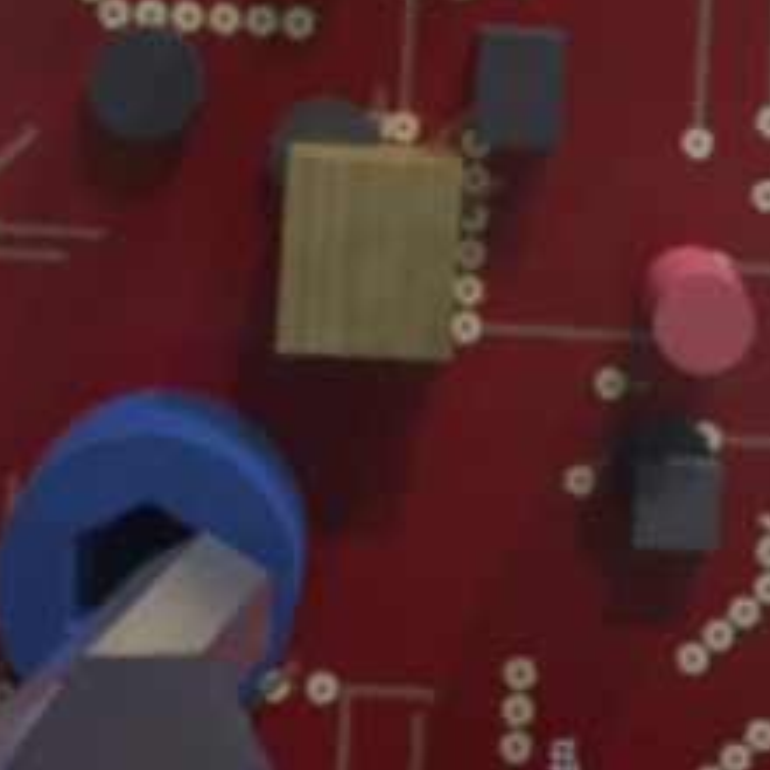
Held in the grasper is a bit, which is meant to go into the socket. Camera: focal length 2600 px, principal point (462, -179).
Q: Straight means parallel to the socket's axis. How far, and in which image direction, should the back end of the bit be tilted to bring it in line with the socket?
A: 13° to the right
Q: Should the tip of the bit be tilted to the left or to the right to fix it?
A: The tip should be tilted to the left.
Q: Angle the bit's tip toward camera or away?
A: away
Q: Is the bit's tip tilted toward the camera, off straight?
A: Yes.
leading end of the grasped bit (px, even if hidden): (211, 601)
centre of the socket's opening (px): (143, 586)
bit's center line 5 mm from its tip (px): (176, 639)
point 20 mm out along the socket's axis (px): (95, 720)
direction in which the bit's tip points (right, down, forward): [0.25, -0.09, 0.96]
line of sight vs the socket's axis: 18°
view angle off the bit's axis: 30°
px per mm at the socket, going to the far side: 19.1
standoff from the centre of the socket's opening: 2 mm
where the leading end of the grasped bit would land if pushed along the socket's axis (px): (214, 589)
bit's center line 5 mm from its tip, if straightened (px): (202, 632)
